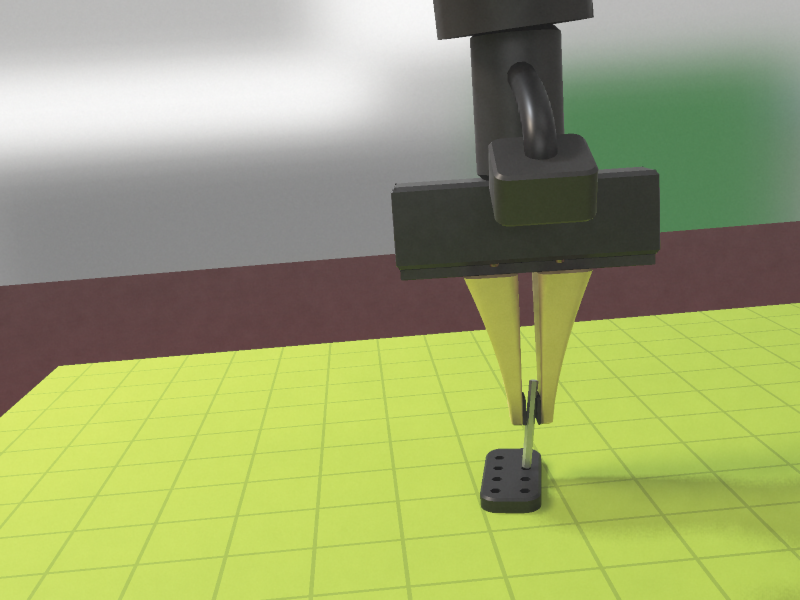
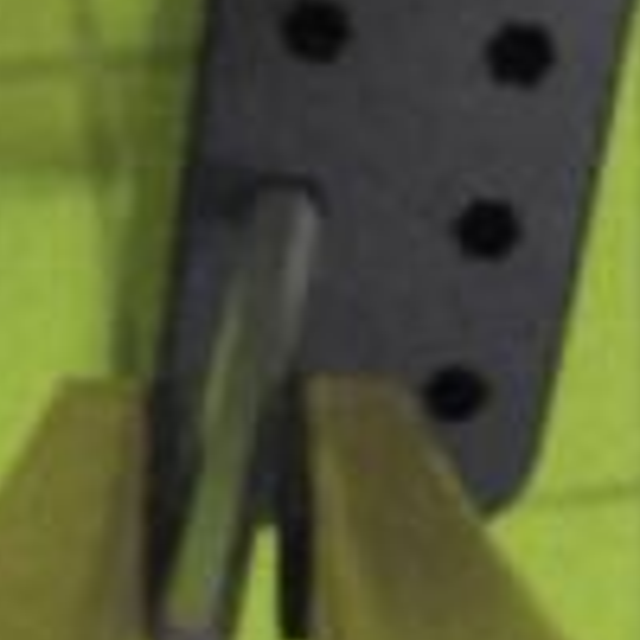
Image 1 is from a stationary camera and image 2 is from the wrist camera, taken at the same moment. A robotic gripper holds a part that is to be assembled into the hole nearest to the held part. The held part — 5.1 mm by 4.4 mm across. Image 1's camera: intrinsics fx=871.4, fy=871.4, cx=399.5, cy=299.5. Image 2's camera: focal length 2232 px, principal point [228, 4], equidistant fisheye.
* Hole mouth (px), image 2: [288, 208]
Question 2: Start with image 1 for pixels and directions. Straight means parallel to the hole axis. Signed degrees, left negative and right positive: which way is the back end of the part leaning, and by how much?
+7.2°
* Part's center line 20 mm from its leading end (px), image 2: [252, 364]
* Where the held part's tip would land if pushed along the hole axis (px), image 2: [285, 209]
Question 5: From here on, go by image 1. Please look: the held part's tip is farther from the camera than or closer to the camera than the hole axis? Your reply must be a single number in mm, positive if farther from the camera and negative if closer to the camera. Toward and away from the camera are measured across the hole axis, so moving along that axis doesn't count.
0.0
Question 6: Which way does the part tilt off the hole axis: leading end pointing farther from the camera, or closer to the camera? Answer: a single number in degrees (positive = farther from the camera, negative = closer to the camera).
-6.4
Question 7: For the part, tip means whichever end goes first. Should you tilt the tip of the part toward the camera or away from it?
away
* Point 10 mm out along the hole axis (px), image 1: [525, 451]
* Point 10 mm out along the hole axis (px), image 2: [292, 269]
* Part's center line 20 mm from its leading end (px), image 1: [529, 432]
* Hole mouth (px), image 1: [526, 468]
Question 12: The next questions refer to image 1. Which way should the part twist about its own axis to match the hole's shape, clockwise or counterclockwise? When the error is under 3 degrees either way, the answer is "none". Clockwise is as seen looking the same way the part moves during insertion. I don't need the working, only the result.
Clockwise
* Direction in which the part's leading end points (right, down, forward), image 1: [-0.07, 0.99, 0.12]
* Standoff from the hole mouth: 0.5 mm
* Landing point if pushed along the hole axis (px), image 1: [526, 468]
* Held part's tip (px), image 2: [285, 211]
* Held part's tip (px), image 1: [526, 467]
